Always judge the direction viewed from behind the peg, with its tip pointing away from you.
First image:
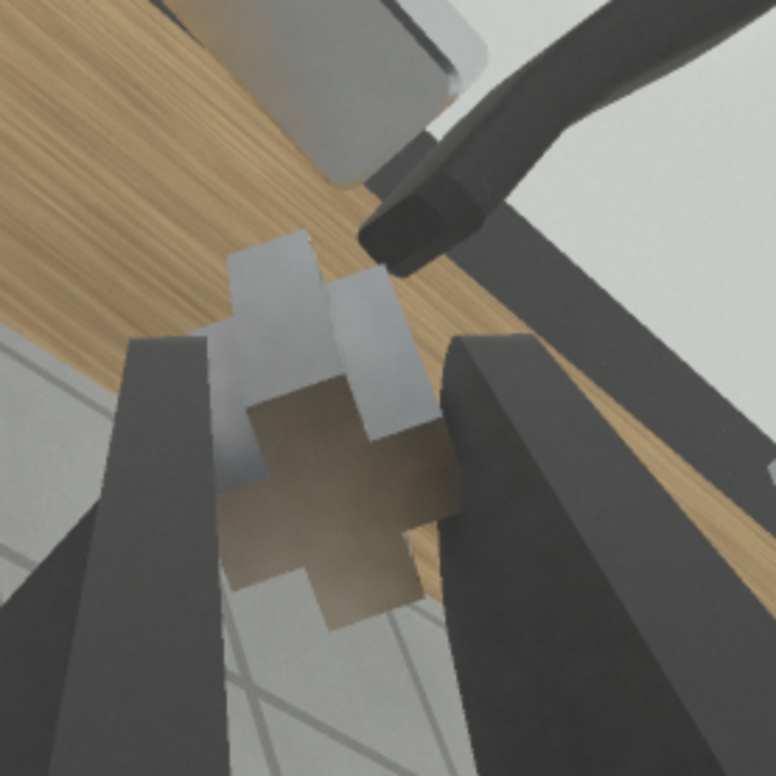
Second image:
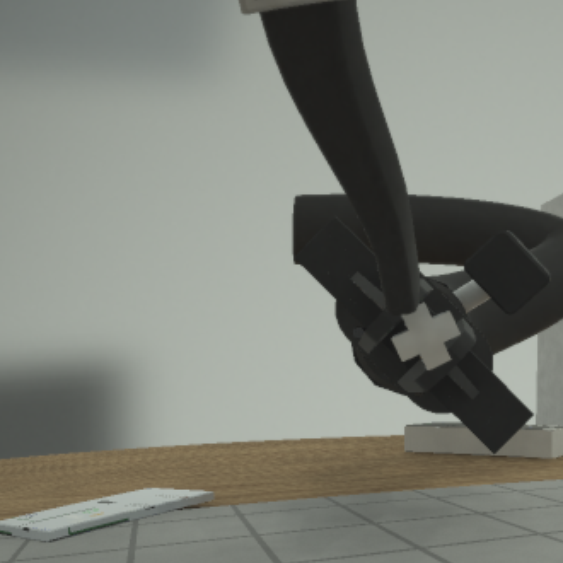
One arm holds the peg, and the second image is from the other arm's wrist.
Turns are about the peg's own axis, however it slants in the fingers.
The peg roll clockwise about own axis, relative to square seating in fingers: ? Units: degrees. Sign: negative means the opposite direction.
-20

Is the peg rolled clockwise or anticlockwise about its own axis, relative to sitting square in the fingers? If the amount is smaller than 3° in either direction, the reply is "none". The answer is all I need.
Anticlockwise
